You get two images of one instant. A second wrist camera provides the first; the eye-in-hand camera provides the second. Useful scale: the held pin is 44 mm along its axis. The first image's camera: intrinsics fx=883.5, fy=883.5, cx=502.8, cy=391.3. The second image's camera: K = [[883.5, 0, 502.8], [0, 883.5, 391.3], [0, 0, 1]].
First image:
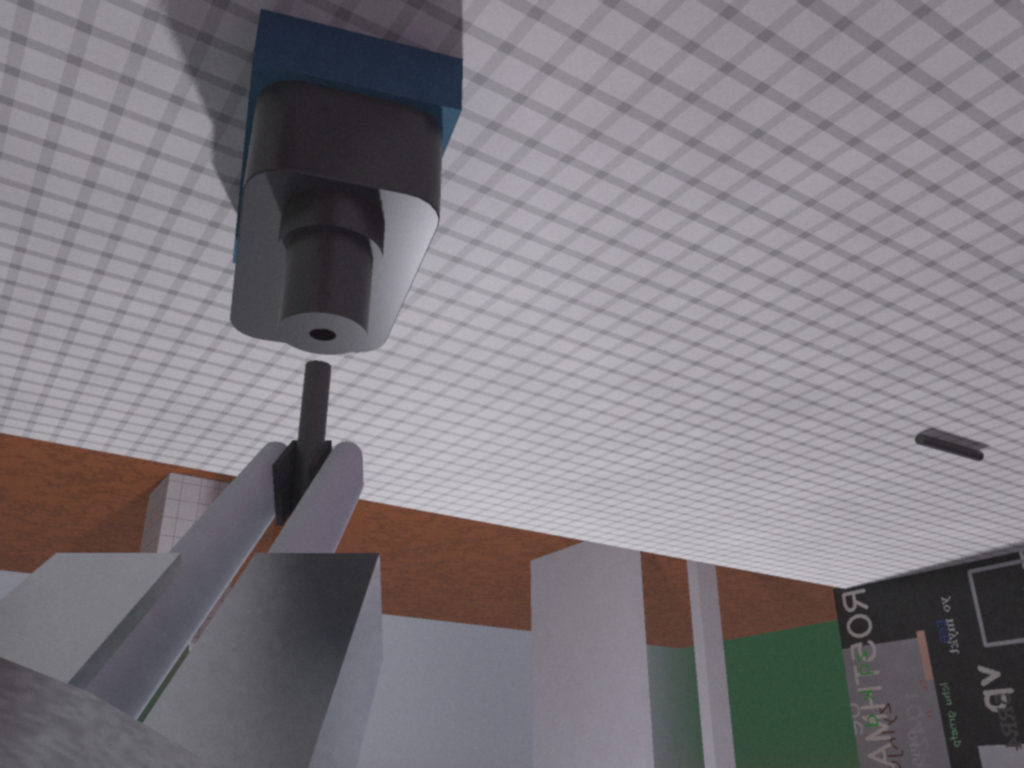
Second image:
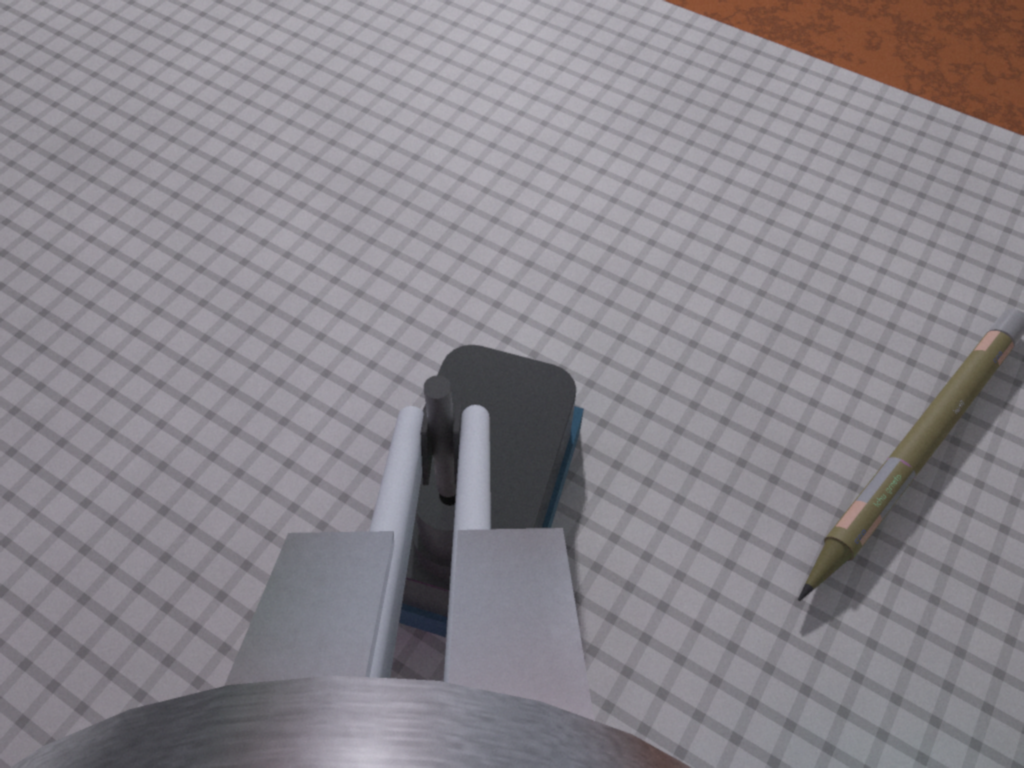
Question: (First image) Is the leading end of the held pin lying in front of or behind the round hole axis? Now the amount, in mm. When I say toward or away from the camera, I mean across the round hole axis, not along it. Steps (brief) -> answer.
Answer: The first image: tip at (318, 366), round hole at (322, 334)
The second image: tip at (448, 486), round hole at (450, 495)
Let g be the gap along the axis, d the offset away from the first image's camera, and s the offset to the right in the first image
s ≈ -0.2 mm
In the first image it looks 6.3 mm out along the axis: 0.88 g + 0.47 d = 6.3
In the second image it looks 2.0 mm out along the axis: 0.42 g + 0.86 d + 0.3 s = 2.0
Solving: g = 8.0 mm, d = -1.5 mm
So: 1.5 mm in front

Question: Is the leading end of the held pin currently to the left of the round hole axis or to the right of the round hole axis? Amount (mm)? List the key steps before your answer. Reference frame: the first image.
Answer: Tip at (318, 366), round hole at (322, 334)
Gap along the axis ≈ 7.8 mm
Pushed straight in, it lands at (321, 331)
Its miss has a component of 1.2 px to the left
Scale that way ≈ 5.04 px/mm
Offset = 1.2 / 5.04 = 0.2 mm
So: 0.2 mm left

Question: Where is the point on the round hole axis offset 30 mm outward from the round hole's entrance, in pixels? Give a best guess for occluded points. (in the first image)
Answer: (309, 474)

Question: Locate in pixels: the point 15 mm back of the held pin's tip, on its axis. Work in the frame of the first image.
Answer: (311, 436)

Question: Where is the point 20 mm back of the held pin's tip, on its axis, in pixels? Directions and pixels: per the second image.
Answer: (443, 446)

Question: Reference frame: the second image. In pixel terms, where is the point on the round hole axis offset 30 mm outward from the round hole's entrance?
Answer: (443, 435)

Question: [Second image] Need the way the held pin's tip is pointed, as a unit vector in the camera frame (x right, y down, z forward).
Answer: [0.00, 0.52, 0.85]

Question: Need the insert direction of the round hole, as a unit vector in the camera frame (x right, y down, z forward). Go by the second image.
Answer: [0.00, 0.52, 0.85]

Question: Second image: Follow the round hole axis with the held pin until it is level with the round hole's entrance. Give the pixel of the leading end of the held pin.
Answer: (450, 500)
